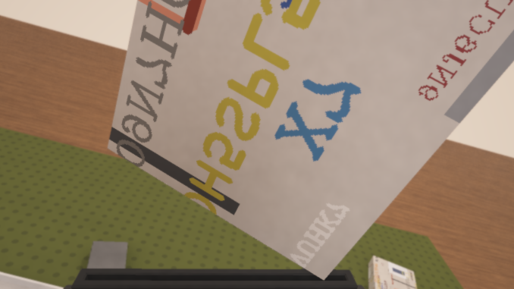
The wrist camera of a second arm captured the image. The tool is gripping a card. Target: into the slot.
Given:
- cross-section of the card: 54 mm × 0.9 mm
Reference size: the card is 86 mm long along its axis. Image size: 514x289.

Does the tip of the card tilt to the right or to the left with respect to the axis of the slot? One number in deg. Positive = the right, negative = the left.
-19.4

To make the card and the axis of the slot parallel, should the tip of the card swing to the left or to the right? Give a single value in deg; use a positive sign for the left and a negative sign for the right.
-19.4

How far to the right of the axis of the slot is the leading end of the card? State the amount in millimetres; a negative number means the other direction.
-2

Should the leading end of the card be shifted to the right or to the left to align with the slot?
Right

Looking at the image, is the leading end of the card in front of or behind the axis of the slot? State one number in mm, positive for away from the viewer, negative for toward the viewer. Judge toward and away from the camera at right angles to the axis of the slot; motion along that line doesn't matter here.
7

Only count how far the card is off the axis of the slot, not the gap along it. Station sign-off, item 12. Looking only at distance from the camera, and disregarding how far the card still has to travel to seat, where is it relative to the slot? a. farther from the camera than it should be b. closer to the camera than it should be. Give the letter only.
a

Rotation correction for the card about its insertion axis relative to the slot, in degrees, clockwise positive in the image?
-23.1

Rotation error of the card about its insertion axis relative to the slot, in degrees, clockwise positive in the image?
+23.1

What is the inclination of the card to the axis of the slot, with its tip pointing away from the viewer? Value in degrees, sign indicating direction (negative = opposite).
8.0

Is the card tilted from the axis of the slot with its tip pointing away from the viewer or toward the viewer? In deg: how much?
Away, 8.0°

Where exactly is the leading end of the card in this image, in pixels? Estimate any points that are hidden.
[213, 211]

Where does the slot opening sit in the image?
[219, 276]

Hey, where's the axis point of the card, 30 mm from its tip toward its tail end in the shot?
[275, 81]

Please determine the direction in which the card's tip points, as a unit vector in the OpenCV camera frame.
[-0.40, 0.74, 0.54]

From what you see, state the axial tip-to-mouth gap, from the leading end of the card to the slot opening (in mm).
11 mm

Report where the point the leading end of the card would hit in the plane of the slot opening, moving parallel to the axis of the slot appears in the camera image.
[212, 253]

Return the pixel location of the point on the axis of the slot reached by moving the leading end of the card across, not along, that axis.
[221, 232]
